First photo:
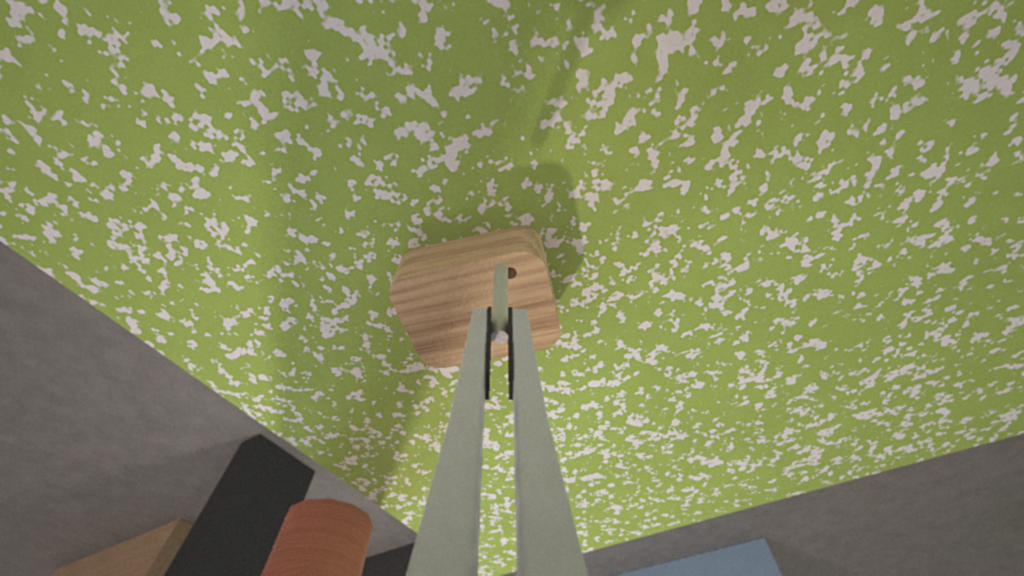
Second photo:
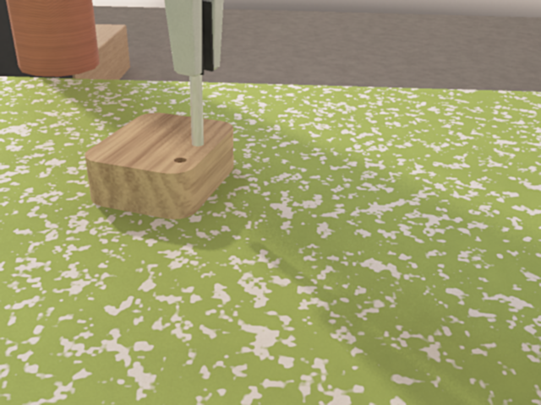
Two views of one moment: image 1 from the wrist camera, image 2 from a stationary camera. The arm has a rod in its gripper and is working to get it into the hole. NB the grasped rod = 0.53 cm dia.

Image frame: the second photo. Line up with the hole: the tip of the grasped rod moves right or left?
Left
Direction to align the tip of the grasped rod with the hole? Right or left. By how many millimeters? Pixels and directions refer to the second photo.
8.2 mm left
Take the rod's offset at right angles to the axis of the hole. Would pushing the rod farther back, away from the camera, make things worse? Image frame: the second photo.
No
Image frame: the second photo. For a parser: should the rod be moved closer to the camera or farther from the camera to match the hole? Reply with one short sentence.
It should be moved farther from the camera.
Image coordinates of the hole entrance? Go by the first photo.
[510, 273]
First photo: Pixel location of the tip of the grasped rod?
[501, 268]
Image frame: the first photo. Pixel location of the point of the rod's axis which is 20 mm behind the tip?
[500, 298]
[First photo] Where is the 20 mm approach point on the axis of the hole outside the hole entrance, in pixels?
[510, 301]
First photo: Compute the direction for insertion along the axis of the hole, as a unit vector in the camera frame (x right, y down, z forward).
[-0.01, -0.57, 0.82]
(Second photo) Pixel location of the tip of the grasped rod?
[197, 143]
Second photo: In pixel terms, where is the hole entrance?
[180, 160]
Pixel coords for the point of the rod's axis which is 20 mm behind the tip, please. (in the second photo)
[196, 101]
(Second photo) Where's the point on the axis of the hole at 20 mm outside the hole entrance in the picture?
[178, 118]
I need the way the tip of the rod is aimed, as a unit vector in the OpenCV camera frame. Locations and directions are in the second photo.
[-0.03, 0.88, 0.47]
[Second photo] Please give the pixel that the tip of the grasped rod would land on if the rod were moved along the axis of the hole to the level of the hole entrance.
[198, 161]
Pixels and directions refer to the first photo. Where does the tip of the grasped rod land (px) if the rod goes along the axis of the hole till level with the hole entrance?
[501, 257]
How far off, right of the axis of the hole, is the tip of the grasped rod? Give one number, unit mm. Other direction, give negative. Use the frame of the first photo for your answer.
-3.6
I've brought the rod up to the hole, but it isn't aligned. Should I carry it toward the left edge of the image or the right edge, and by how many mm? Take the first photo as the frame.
The right edge, 3.6 mm
